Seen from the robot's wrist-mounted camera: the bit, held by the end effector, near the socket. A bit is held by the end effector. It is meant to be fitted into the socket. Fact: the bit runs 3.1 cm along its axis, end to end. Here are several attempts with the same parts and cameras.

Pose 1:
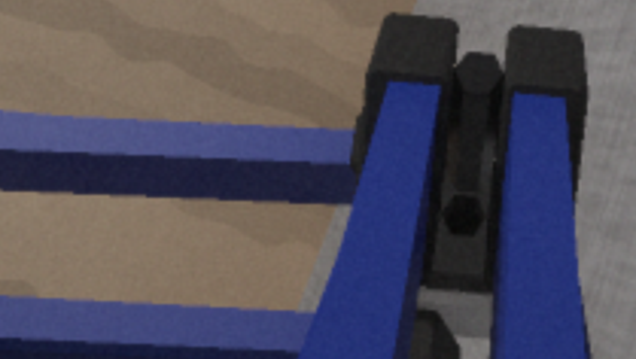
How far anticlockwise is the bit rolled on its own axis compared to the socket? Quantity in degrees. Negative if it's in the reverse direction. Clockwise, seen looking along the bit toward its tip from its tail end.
0.0
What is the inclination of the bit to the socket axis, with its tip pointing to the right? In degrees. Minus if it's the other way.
0.0
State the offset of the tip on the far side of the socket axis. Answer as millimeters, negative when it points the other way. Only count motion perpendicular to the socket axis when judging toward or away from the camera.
0.0
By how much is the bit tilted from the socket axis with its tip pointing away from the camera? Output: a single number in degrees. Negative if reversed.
0.0
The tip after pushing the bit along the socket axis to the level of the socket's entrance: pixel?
[463, 215]
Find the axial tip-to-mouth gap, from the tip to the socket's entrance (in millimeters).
17.4 mm

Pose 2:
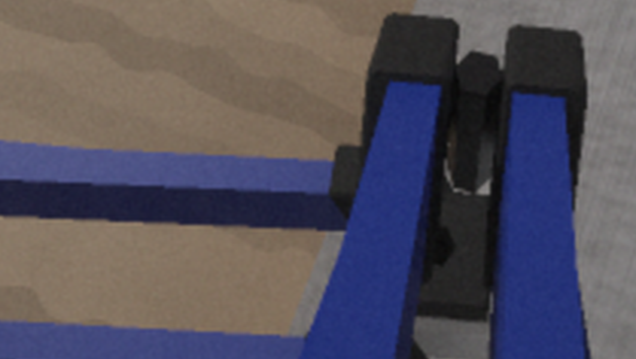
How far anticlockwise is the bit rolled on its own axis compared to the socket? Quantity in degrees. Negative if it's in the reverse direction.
-8.7
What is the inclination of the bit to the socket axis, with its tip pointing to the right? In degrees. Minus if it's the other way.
0.0
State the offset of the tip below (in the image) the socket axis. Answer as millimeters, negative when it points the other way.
-0.7
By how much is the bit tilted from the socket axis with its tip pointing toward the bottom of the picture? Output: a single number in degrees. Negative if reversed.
0.0
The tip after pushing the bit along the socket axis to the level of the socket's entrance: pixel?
[462, 240]
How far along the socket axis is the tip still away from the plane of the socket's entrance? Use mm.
Can't tell exactly when looking along the axis: about 23 to 44 mm. A look from the side would settle it.

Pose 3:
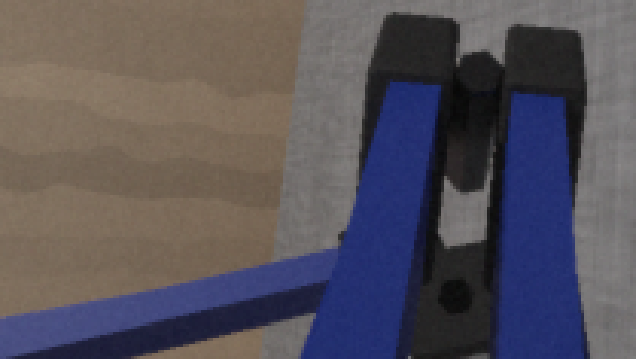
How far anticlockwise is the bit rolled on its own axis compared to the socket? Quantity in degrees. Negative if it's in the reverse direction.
0.0
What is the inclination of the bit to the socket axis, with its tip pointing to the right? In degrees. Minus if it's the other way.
-0.1
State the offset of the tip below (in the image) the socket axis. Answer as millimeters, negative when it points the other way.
0.0
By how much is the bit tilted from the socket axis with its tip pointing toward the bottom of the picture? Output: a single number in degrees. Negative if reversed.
0.1
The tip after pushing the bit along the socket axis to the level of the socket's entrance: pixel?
[455, 296]
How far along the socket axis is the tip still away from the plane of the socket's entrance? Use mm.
Can't tell exactly when looking along the axis: about 53 to 76 mm. A look from the side would settle it.

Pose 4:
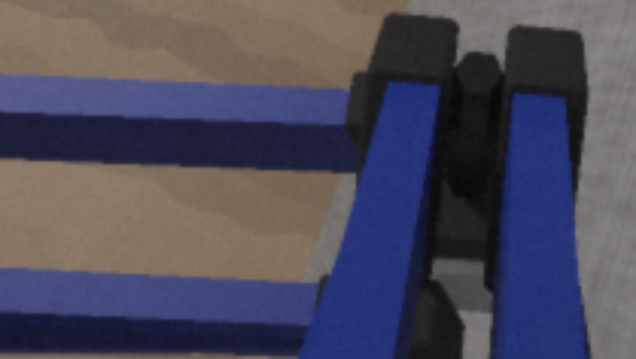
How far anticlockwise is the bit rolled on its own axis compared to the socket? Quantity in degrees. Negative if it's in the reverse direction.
0.0
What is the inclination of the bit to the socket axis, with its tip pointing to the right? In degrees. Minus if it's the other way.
0.0
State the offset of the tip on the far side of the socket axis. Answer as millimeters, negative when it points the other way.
0.0
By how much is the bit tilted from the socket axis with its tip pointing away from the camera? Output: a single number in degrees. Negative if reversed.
0.0
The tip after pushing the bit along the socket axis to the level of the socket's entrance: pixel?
[468, 176]
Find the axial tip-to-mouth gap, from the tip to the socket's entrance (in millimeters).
1.5 mm

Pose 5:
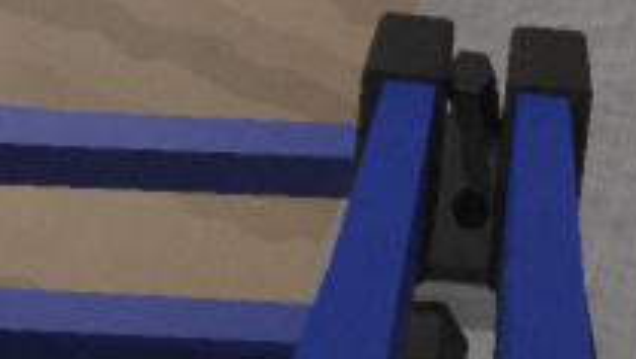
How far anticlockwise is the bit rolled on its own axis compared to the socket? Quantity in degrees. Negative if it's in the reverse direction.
-4.8
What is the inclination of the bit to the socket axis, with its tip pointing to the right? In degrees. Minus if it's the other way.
5.5
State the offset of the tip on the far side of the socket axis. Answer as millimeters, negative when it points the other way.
-1.3
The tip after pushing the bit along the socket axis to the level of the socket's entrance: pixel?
[479, 219]
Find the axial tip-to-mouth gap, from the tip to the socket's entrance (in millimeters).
18.8 mm

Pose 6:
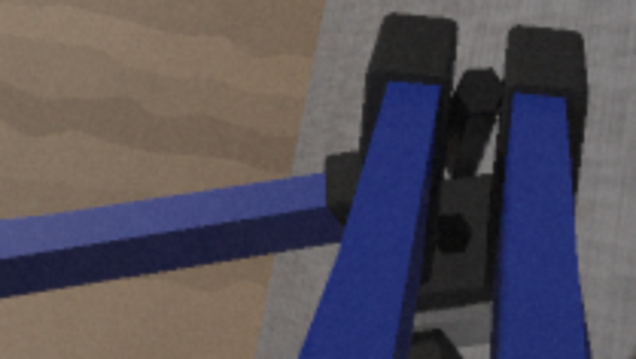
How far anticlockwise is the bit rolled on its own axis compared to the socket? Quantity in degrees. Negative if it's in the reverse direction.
-1.0
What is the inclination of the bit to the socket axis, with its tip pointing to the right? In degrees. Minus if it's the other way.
-2.4
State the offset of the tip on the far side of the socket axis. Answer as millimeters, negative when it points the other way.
2.0
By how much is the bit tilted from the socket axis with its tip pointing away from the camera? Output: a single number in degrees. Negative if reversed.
6.2
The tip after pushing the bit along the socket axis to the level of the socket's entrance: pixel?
[456, 218]
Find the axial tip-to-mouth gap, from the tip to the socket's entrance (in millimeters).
24.9 mm

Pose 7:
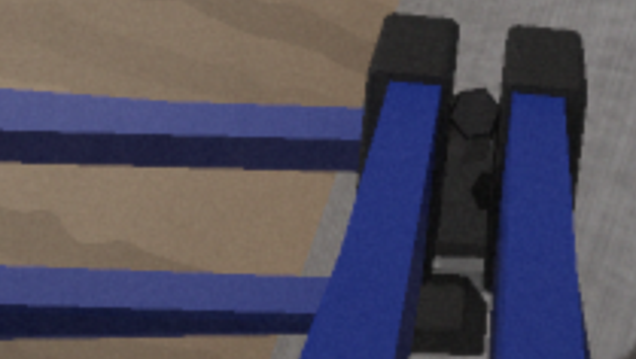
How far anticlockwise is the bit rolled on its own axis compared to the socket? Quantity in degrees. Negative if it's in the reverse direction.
13.0
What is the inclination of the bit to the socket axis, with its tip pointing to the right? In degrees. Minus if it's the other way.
0.5
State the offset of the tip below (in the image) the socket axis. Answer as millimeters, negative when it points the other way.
1.5
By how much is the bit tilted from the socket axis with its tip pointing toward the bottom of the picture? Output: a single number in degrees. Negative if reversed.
-10.0
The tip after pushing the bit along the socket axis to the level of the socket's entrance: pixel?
[464, 202]
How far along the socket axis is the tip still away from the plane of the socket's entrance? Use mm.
Can't tell exactly when looking along the axis: about 25 to 45 mm. A look from the side would settle it.

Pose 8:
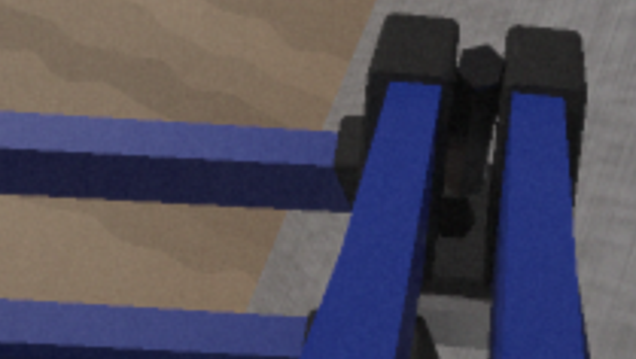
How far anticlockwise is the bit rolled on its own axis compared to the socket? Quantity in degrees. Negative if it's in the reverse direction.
20.9
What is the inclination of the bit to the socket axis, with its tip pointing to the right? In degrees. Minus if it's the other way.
2.0
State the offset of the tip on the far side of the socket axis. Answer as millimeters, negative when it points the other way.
-0.1
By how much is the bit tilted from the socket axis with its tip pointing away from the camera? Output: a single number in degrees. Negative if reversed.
-0.5
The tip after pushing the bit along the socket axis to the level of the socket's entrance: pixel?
[454, 217]
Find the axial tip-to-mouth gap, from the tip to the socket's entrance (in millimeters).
14.8 mm
